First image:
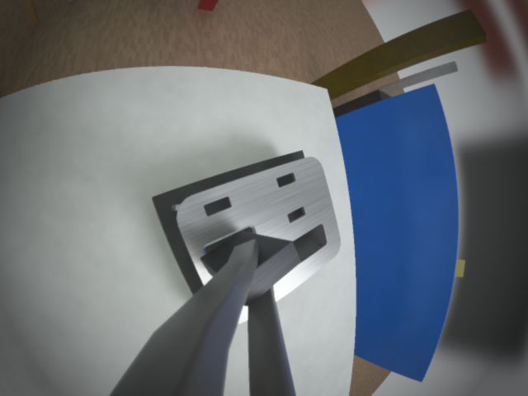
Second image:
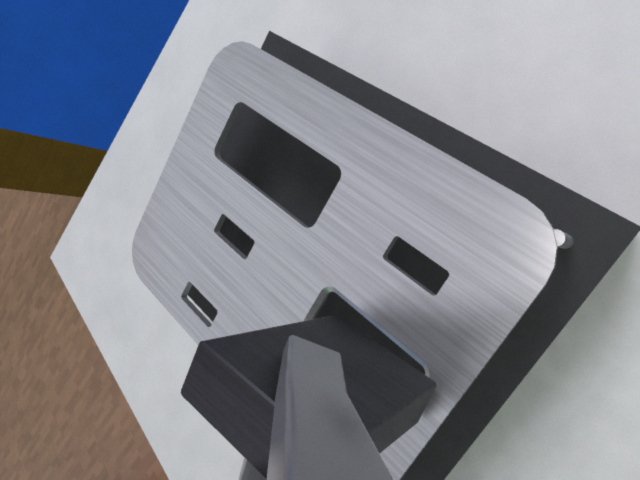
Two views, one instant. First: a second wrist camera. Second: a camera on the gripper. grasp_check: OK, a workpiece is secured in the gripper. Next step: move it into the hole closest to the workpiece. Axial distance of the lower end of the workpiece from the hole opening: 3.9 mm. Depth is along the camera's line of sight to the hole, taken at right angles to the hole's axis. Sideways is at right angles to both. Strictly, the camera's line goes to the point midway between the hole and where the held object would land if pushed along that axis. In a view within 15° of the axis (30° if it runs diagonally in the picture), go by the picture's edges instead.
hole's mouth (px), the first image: (233,246)
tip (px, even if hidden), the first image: (226,252)
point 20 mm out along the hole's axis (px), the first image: (243,251)
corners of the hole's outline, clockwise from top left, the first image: (204,247), (252,225), (258,245), (213,268)
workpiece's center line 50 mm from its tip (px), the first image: (257,267)
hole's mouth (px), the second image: (360,349)
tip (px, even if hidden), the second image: (373,366)
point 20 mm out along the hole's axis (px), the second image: (331,359)
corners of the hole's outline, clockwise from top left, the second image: (327,288), (426,372), (396,415), (303,329)
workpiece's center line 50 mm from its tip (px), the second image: (283,404)
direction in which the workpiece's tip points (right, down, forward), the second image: [0.54, 0.04, 0.84]
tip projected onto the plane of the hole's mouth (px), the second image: (377,364)
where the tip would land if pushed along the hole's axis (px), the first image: (224,251)
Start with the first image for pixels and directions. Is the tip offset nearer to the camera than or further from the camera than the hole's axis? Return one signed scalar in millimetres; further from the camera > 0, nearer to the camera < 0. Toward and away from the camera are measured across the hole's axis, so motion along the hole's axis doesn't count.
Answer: -5.2
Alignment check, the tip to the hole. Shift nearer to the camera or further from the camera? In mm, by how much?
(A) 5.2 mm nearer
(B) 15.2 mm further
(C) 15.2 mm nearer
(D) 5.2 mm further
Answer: D
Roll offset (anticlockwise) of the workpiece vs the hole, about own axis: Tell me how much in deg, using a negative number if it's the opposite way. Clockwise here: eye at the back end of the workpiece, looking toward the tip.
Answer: 8
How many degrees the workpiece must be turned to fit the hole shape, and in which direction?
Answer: 8° clockwise
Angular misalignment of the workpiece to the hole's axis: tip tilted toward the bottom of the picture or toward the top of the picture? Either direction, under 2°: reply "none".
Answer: none
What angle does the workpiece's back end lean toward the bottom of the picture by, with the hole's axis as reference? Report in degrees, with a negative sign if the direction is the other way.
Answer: 0
